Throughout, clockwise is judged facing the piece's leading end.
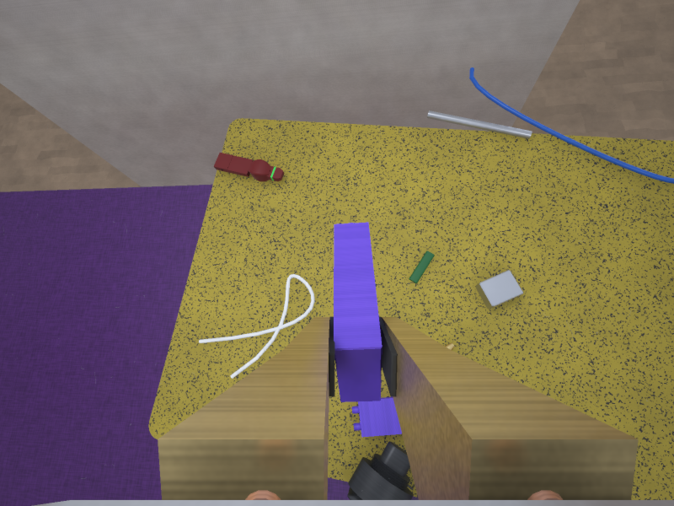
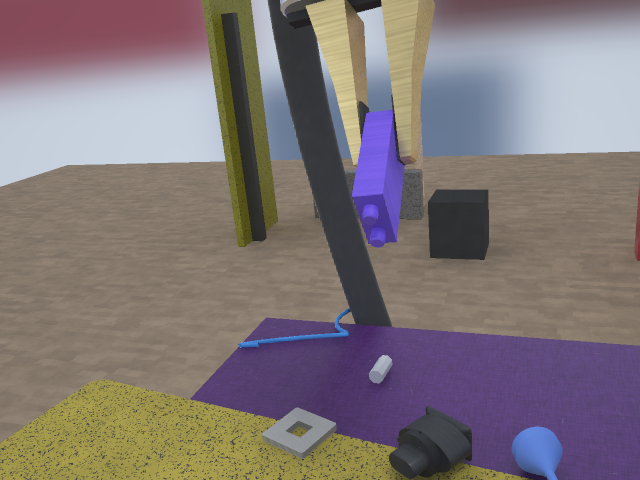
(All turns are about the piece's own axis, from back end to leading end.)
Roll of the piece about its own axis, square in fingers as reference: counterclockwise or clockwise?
Clockwise
